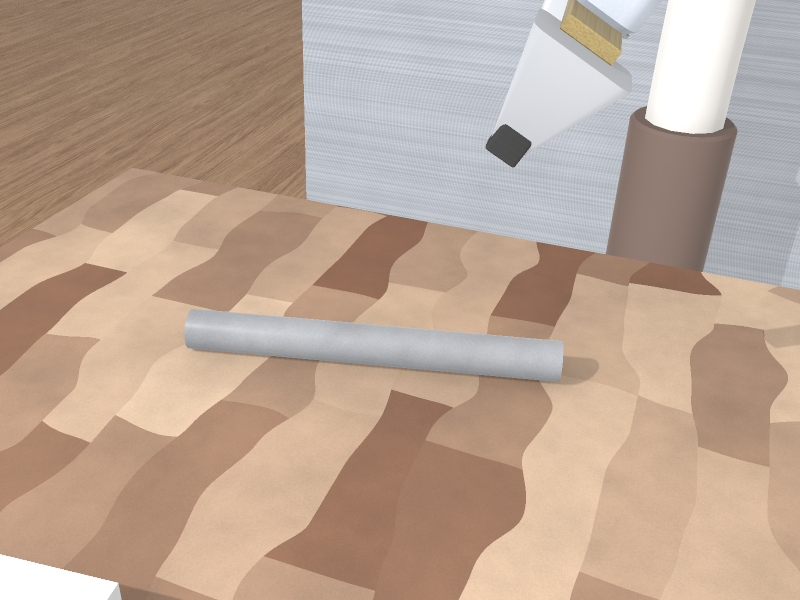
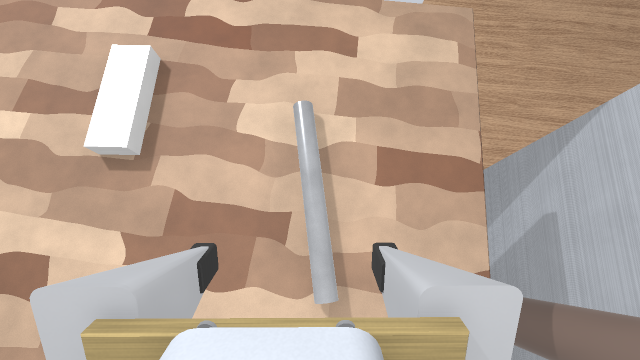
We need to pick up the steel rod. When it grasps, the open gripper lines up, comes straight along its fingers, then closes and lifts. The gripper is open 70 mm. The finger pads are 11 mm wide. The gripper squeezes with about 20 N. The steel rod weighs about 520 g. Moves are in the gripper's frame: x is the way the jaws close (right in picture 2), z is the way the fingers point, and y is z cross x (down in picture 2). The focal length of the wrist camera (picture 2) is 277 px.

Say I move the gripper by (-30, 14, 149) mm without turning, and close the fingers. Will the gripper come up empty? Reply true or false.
true

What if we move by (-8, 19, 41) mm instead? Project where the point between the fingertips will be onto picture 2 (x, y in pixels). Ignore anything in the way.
(288, 251)

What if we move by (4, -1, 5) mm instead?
(305, 248)

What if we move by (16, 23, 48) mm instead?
(325, 250)

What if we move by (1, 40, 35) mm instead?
(302, 287)
